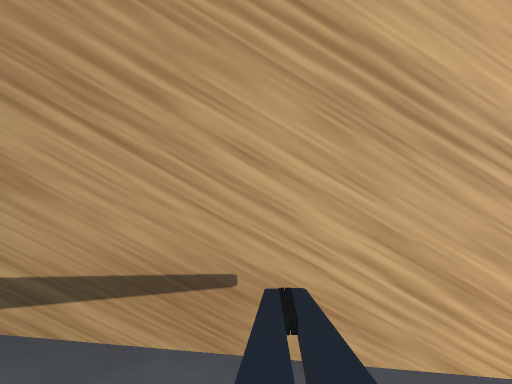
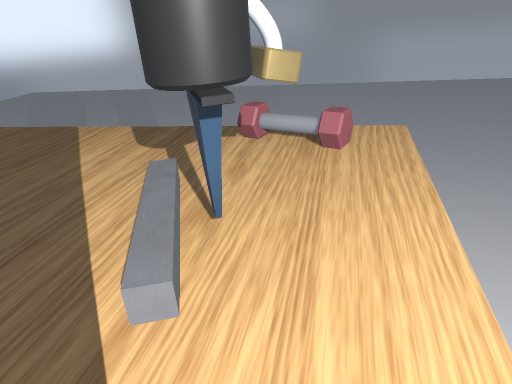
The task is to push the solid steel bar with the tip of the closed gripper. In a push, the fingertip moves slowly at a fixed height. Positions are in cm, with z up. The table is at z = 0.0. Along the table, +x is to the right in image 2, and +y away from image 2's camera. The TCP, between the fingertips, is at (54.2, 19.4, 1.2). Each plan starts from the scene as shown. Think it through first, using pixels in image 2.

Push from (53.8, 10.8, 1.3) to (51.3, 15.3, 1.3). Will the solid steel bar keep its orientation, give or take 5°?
Center of mass: (160, 216)
Path: (199, 276) to (176, 241)
The line of the push goes through the center of mass.
That leaves almost no lever to turn it.
Answer: Yes

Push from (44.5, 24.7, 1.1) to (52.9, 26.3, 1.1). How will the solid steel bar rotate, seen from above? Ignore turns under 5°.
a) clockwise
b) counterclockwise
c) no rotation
Center of mass: (160, 216)
Path: (127, 196) to (211, 185)
Looking along the push, its line passes 6.1 cm left of the center of mass.
Pushing on the left turns it clockwise.
Answer: a

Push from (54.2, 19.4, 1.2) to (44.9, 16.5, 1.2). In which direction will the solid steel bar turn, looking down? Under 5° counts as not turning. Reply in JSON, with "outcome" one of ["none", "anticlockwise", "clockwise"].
Center of mass: (160, 216)
Path: (217, 215) to (100, 238)
Looking along the push, its line passes 1.5 cm left of the center of mass.
Pushing on the left turns it clockwise.
Answer: {"outcome": "clockwise"}

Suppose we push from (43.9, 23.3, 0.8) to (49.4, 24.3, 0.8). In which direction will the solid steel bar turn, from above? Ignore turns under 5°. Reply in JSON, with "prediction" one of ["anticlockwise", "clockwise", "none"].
Center of mass: (160, 216)
Path: (117, 206) to (175, 198)
Looking along the push, its line passes 4.8 cm left of the center of mass.
Pushing on the left turns it clockwise.
Answer: {"prediction": "clockwise"}

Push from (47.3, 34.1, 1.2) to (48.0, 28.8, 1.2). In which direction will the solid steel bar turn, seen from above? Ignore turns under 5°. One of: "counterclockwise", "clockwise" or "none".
Center of mass: (160, 216)
Path: (173, 161) to (169, 178)
Looking along the push, its line passes 0.1 cm left of the center of mass.
That leaves almost no lever to turn it.
Answer: none
